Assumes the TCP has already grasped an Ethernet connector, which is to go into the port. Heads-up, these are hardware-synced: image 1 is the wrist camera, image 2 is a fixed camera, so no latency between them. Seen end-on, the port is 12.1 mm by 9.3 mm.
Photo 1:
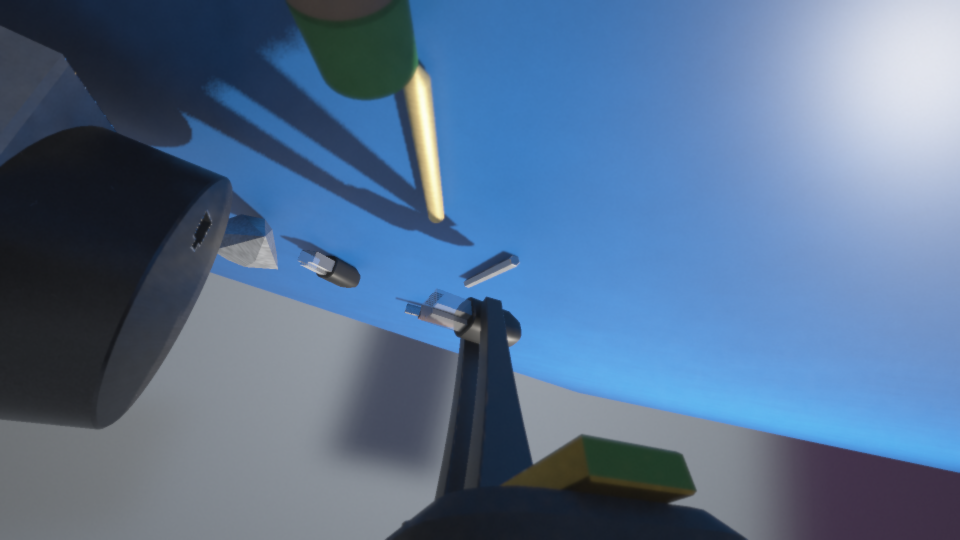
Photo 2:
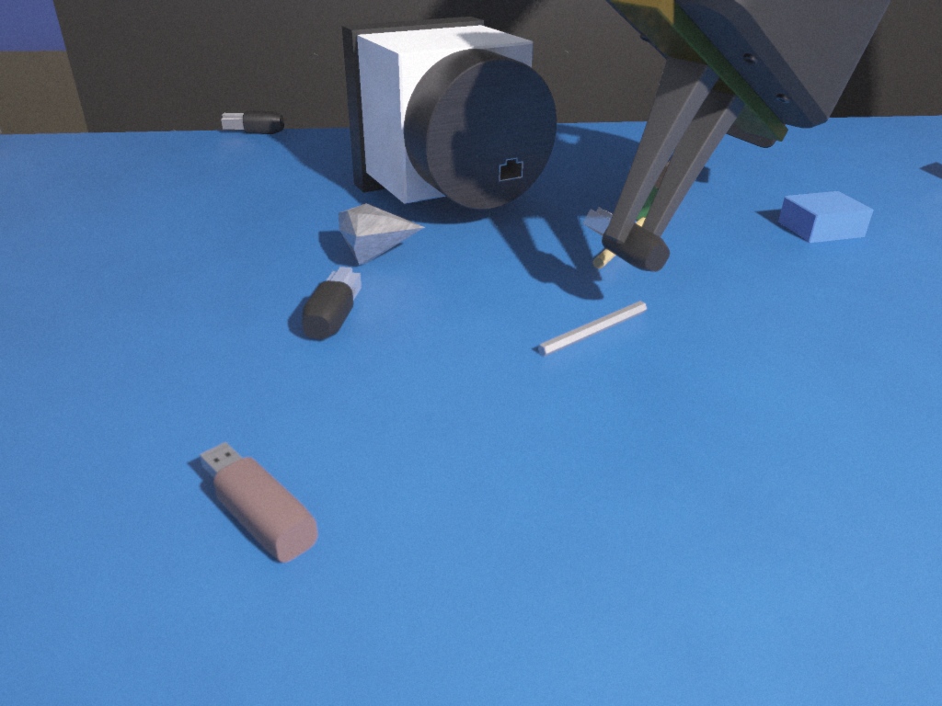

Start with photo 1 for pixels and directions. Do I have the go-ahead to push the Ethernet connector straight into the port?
No. Turn the Ethernet connector 30.6° counterclockwise, as seen from its rear end. Then guide it straight in.
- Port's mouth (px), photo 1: [203, 228]
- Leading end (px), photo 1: [428, 304]
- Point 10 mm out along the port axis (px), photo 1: [245, 243]
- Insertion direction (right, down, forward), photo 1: [-0.82, -0.34, -0.46]
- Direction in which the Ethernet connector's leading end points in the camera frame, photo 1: [-0.80, -0.35, -0.48]
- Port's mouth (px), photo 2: [511, 171]
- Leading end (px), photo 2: [595, 220]
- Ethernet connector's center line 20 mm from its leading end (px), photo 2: [625, 238]
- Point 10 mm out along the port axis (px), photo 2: [521, 177]
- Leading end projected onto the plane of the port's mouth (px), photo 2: [511, 171]
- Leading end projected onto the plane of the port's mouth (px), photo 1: [203, 228]

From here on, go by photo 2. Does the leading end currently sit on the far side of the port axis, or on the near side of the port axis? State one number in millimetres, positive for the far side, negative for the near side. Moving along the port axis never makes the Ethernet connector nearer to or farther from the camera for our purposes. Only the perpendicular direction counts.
0.1
